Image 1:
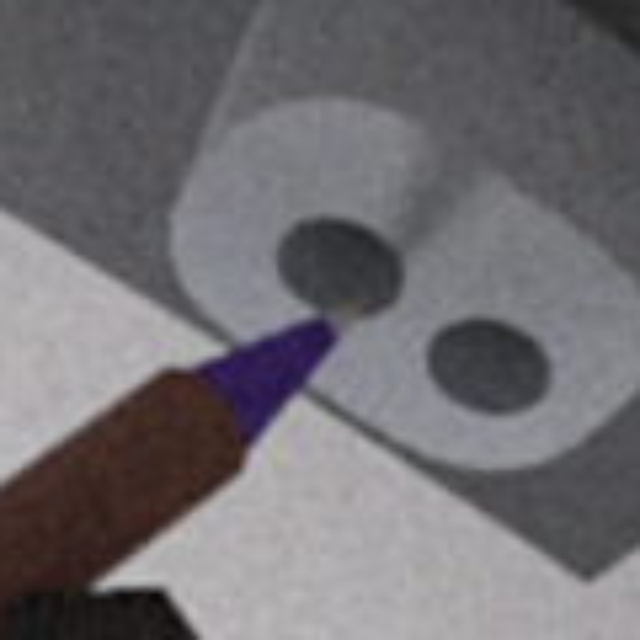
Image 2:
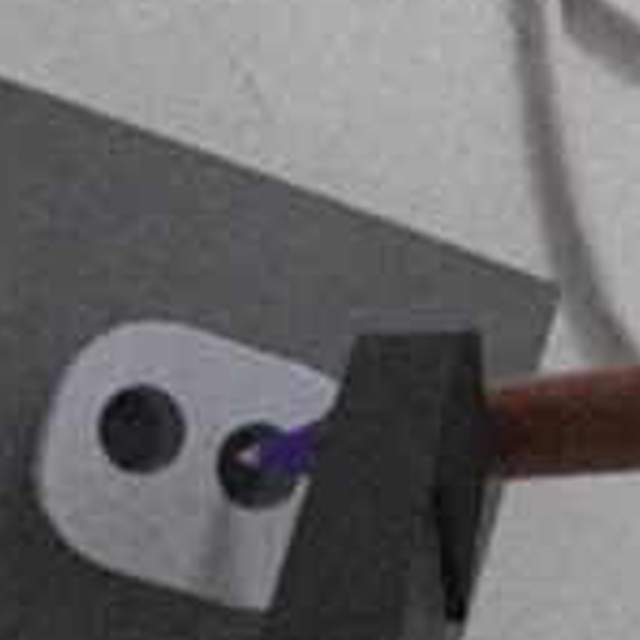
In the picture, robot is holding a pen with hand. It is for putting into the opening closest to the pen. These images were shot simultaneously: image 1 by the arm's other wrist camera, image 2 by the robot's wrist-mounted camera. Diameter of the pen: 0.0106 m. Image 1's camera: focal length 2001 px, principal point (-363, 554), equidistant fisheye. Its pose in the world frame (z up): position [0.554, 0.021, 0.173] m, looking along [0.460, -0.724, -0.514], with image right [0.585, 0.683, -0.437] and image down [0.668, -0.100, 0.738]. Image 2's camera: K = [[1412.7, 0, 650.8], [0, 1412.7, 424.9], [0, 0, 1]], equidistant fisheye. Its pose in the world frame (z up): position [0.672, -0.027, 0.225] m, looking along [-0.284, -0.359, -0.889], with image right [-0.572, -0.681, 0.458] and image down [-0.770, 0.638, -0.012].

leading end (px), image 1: (361, 303)
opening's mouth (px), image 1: (339, 269)
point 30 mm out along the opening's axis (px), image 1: (252, 529)
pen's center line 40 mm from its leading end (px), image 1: (18, 555)
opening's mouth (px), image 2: (258, 466)
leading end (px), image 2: (241, 457)
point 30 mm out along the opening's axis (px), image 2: (313, 471)
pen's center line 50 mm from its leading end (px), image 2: (546, 427)
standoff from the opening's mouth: 2 mm
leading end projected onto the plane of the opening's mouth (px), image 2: (238, 457)
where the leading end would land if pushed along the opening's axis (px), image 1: (365, 289)

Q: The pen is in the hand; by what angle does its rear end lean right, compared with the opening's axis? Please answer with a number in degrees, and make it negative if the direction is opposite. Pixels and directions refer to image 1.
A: -27.8

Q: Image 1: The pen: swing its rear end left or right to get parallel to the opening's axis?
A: right

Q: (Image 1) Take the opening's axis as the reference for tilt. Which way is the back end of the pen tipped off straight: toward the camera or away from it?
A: The back end is tipped away from the camera.

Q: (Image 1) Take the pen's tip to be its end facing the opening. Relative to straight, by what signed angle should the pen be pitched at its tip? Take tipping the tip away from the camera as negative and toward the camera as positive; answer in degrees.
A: -3.3°

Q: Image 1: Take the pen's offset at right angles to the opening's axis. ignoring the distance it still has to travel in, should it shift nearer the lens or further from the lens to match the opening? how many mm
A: nearer the lens, 1 mm

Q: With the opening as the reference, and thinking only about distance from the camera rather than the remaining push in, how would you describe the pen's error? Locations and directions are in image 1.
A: Further from the camera than the target

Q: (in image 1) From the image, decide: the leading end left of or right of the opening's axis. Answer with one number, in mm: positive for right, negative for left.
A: 3

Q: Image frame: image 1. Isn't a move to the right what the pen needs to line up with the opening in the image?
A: No
